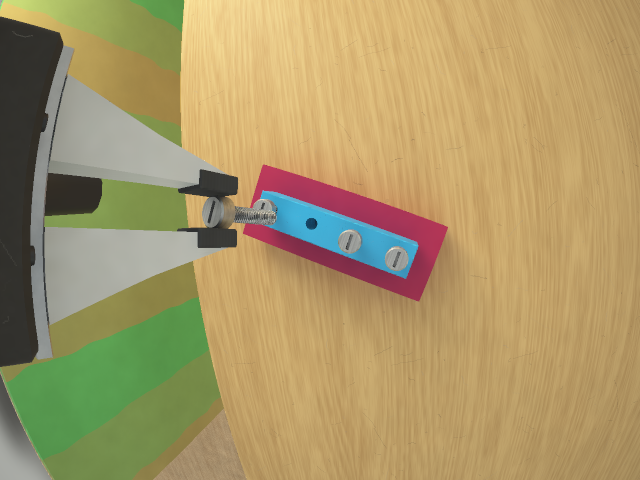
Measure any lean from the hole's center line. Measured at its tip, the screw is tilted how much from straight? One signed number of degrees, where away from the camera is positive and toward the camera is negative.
-15°
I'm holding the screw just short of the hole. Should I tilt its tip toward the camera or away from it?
Away from the camera.
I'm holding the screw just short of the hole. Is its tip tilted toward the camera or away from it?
Toward the camera.
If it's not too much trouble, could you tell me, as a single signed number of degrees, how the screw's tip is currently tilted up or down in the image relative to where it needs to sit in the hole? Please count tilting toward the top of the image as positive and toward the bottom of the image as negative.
-8°
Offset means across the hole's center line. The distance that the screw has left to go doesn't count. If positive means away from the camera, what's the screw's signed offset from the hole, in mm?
+4.5 mm
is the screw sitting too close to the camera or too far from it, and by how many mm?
too far from the camera, 4.5 mm
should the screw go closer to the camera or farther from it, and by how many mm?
closer to the camera, 4.5 mm
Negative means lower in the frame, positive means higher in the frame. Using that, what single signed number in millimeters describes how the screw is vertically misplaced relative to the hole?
+6.8 mm
